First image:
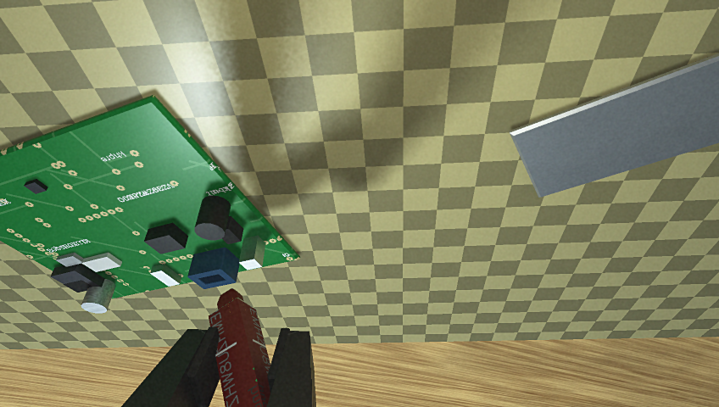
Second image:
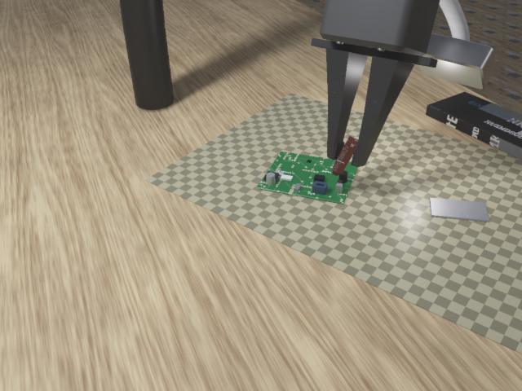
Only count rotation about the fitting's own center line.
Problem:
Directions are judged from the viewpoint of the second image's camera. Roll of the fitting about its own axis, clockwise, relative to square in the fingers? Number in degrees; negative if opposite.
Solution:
-22
